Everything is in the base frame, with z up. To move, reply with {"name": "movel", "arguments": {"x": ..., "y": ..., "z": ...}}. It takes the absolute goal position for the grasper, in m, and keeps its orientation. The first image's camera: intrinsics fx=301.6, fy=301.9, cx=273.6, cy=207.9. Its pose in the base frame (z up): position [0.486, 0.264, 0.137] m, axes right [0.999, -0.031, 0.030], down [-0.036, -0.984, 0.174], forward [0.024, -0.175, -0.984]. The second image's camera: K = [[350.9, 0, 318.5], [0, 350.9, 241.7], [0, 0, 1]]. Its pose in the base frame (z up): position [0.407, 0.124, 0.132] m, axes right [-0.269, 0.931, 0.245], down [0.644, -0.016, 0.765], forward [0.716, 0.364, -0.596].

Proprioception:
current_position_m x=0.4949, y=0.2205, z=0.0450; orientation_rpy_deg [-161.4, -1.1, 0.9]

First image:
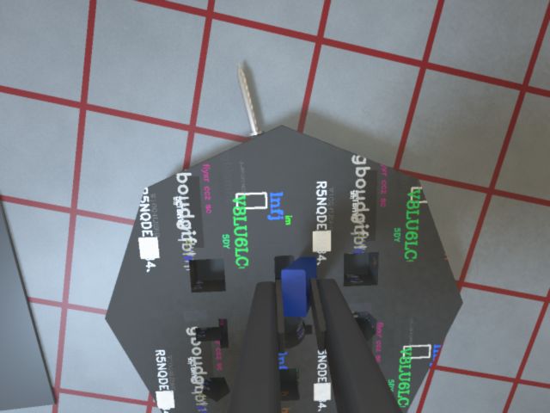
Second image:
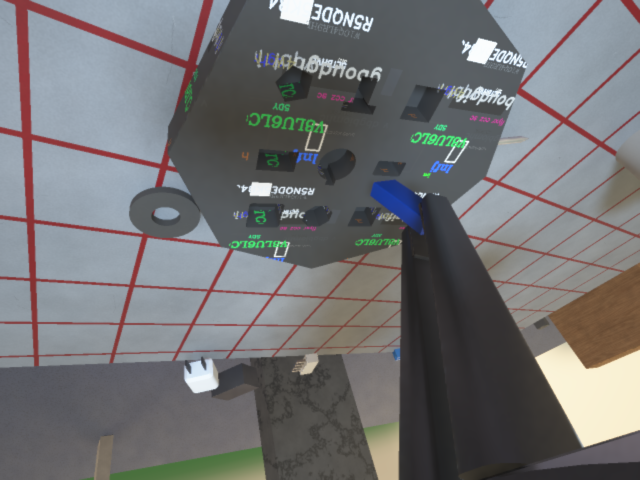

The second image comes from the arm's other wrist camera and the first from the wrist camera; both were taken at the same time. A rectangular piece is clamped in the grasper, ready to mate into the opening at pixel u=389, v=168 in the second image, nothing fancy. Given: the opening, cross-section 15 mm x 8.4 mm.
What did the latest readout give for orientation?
[-161.4, -1.1, 0.9]
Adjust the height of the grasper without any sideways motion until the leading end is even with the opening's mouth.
{"name": "movel", "arguments": {"x": 0.4949, "y": 0.2205, "z": 0.0425}}
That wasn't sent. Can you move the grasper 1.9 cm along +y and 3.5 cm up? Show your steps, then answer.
Now at x=0.4949, y=0.2205, z=0.0450
Move by x=0.0000, y=0.0190, z=0.0350
x: 0.4949 + 0.0000 = 0.4949
y: 0.2205 + 0.0190 = 0.2395
z: 0.0450 + 0.0350 = 0.0800
Answer: {"name": "movel", "arguments": {"x": 0.4949, "y": 0.2395, "z": 0.0800}}
